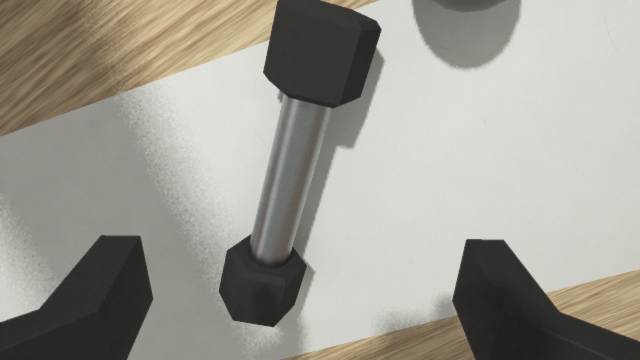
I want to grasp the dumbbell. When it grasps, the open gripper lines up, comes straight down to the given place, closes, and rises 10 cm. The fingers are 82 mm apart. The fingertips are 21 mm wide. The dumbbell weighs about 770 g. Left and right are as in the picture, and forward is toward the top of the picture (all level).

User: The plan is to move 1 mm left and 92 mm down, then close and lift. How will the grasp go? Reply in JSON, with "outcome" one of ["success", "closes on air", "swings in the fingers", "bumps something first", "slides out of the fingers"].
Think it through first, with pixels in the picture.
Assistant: Open fingertips: [211, 132] and [394, 135]
Their height above the table: 41 mm
Way in: clear.
Between the pads: nothing. They close 7 mm short of it.
Answer: {"outcome": "closes on air"}
